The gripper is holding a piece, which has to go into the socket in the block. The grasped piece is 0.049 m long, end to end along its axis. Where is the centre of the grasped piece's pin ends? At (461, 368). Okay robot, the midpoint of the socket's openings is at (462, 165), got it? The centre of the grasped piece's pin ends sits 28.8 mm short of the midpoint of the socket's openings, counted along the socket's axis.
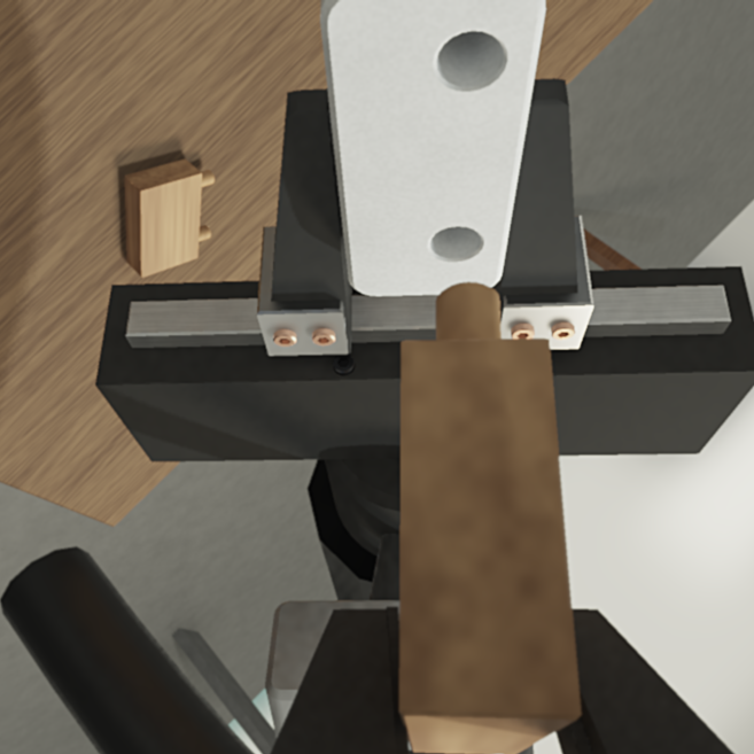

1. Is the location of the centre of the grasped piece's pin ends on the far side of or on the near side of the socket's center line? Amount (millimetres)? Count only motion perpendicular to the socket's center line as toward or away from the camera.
9 mm to the far side
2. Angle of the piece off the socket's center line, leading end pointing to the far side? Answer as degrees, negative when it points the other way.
-1
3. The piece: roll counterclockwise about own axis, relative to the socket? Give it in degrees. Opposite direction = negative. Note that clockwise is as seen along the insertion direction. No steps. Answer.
+1
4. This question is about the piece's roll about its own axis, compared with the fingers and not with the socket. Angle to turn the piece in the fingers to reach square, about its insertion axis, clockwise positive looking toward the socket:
+4°
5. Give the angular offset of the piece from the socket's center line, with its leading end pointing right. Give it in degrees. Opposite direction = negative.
+1
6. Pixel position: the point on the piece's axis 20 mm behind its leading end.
(465, 503)
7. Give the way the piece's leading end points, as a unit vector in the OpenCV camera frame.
[0.03, -0.91, 0.42]
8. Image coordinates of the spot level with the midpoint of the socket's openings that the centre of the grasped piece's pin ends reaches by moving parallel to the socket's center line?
(452, 208)
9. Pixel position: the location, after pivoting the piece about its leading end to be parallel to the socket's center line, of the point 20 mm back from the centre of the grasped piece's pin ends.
(469, 502)
